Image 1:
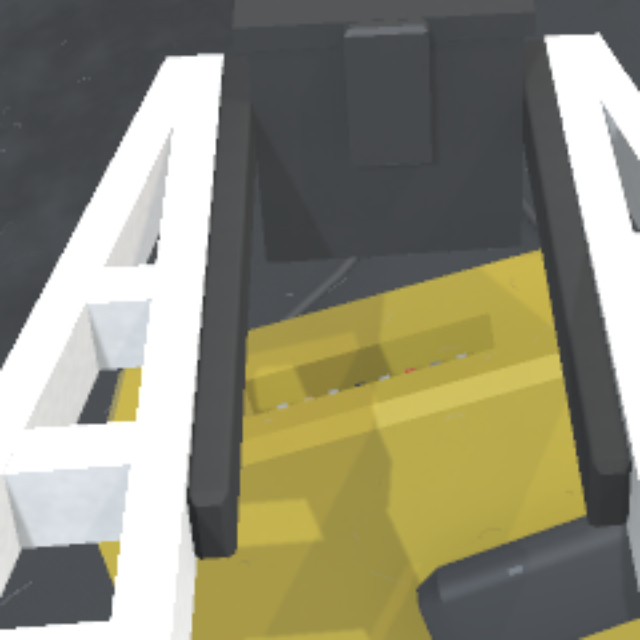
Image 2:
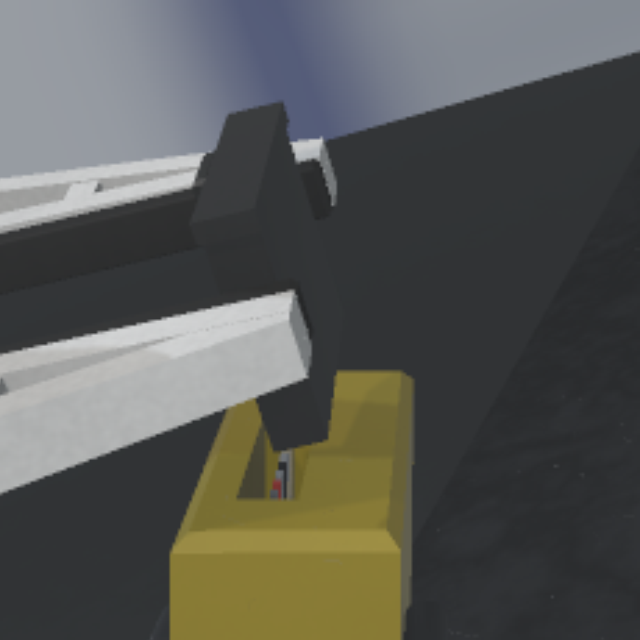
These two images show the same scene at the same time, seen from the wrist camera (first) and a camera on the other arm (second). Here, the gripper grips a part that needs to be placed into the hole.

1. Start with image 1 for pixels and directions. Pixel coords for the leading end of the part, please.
(393, 237)
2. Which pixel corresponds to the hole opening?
(366, 365)
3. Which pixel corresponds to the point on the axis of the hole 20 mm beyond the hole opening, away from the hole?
(290, 129)
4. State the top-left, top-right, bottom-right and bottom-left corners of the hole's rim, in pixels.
(242, 381), (489, 312), (495, 348), (237, 420)
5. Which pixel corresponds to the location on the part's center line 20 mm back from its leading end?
(384, 19)
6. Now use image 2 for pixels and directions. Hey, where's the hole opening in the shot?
(280, 451)
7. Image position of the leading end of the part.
(311, 380)
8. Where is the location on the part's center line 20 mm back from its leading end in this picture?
(245, 175)
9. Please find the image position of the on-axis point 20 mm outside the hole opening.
(282, 230)
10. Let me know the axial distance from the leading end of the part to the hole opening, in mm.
8 mm
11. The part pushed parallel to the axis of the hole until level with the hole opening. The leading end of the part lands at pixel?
(311, 472)
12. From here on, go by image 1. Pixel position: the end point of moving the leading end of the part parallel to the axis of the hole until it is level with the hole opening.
(421, 327)
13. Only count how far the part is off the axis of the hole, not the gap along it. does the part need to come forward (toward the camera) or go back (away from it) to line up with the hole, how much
forward, 2 mm
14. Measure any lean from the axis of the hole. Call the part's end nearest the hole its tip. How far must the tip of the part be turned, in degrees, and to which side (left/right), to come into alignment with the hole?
11 degrees, right
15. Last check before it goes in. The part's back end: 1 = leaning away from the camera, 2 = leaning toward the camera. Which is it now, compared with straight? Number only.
2
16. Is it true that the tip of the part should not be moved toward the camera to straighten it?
No
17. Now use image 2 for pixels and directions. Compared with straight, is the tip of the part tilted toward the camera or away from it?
The tip is tilted 12° away from the camera.
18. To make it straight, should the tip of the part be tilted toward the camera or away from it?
The tip should be tilted 12° toward the camera.
